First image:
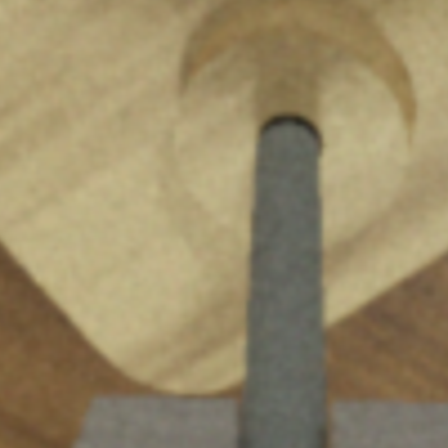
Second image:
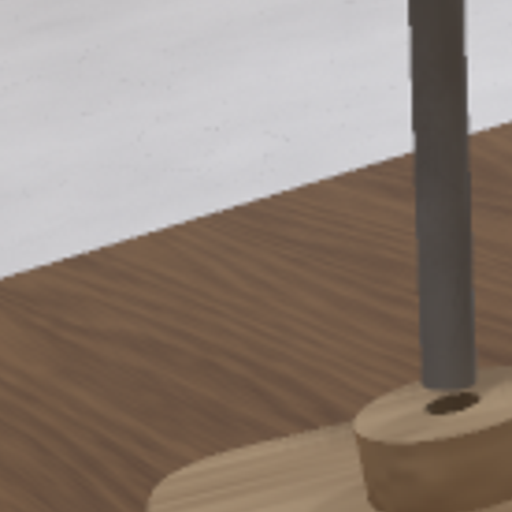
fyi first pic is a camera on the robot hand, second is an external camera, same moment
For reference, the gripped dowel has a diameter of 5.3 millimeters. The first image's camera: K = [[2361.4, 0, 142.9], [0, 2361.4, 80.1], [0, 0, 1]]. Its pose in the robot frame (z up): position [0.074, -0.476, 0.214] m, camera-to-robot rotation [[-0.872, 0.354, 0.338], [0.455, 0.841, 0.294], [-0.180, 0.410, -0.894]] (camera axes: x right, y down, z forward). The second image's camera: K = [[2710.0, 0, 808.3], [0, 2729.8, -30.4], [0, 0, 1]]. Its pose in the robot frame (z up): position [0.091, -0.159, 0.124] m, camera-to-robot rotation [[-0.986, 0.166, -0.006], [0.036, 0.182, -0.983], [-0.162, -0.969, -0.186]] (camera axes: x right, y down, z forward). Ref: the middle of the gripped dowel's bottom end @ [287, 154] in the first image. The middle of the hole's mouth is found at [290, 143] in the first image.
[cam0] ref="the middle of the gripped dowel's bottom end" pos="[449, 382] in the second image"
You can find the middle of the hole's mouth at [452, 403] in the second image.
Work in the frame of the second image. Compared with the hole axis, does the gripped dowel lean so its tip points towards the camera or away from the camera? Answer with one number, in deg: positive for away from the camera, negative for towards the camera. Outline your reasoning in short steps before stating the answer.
If it were straight, the gripped dowel would be seen about 72° from end-on
It's seen about 73° from end-on
Its rear end leans 73 - 72 = 1° away from the camera, so its tip points towards the camera
Answer: -1
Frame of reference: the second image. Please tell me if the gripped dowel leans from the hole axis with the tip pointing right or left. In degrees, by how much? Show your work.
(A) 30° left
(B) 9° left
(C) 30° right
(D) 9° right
Tip at [449, 382]
30 mm back along its center line: [438, 75]
If it were straight, that would be at [389, 82]
The difference has a component of 49.6 px right
At about 10.68 px/mm, that's 49.6 / 10.68 = 4.6 mm
Its rear end leans asin(4.6 / 30) = 9° that way, so its tip points left
Answer: B
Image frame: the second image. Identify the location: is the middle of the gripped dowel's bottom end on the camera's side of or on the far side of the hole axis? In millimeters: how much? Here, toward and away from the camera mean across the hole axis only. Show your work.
The second image: tip at [449, 382], hole at [452, 403]
The first image: tip at [287, 154], hole at [290, 143]
Let g be the gap along the axis, d the offset away from the second image's camera, and s the offset to the right in the second image
s ≈ 0.1 mm
In the second image it looks 2.0 mm out along the axis: 0.95 g + 0.31 d = 2.0
In the first image it looks 0.0 mm across the axis (right is positive): -0.76 d + 0.65 s = 0.0
Solving: g = 2.1 mm, d = 0.1 mm
Answer: far side, 0.1 mm
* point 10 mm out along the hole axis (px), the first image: [274, 199]
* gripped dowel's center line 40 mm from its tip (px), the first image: [284, 370]
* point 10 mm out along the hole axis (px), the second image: [433, 305]
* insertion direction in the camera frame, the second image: [0.16, 0.97, 0.19]
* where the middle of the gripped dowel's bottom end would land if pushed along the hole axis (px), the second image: [453, 403]
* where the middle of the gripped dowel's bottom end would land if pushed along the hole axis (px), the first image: [290, 143]
